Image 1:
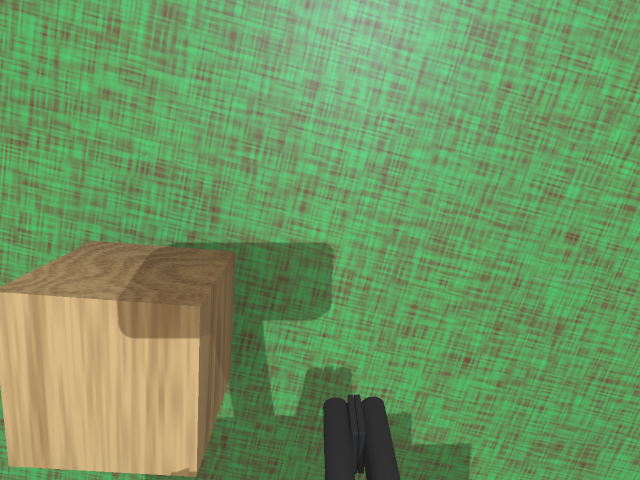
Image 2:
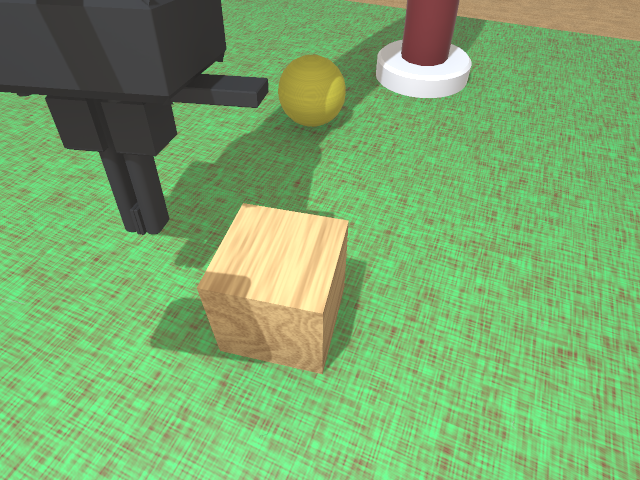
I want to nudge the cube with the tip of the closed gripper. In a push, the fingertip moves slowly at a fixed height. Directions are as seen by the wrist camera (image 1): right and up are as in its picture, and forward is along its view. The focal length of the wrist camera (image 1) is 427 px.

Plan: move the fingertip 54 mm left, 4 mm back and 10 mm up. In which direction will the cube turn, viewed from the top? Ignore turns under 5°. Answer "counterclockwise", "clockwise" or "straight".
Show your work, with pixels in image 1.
The push goes from [353, 413] to [171, 383].
In image 1, it goes mostly left.
The center of mass is at [138, 343]. Projected to the push's height, it's at [114, 372].
The push's line passes through the center of mass.
Pushing left, through the center of mass, slides it with almost no turn.
Answer: straight
